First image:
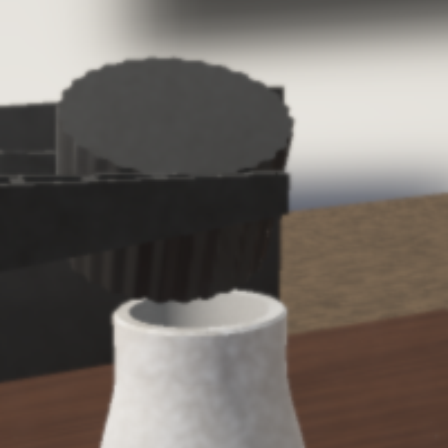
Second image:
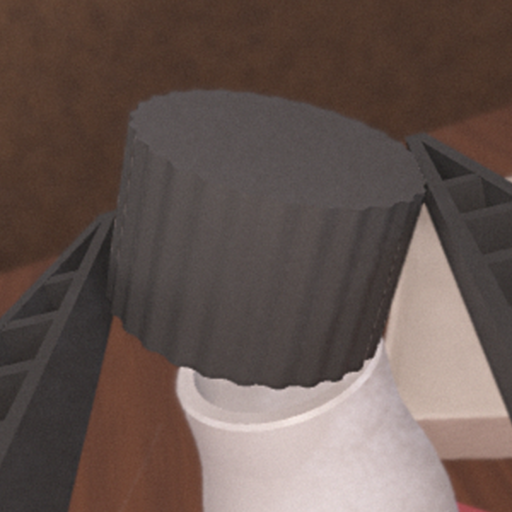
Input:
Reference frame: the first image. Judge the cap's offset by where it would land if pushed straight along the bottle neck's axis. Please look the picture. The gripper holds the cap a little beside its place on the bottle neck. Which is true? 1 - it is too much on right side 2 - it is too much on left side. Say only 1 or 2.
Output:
2
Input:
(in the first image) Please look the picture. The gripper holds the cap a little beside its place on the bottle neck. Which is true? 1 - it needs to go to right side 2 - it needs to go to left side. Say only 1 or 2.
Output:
1
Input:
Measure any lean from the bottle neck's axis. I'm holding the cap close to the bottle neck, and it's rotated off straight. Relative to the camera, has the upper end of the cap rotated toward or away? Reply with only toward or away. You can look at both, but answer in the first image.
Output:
toward
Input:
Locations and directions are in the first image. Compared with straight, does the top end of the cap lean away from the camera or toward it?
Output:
toward
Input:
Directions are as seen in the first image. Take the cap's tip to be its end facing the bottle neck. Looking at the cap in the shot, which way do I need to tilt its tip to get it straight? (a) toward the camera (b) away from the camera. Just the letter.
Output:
a
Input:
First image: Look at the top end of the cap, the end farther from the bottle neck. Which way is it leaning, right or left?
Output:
Right
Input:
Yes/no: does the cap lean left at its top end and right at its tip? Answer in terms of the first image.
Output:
no
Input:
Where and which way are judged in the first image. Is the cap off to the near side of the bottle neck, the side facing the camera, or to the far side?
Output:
near
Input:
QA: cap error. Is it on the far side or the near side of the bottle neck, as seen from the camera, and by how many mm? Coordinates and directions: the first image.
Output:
Near side, 1 mm
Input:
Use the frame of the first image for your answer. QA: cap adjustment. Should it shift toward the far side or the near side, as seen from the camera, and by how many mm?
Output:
Far side, 1 mm
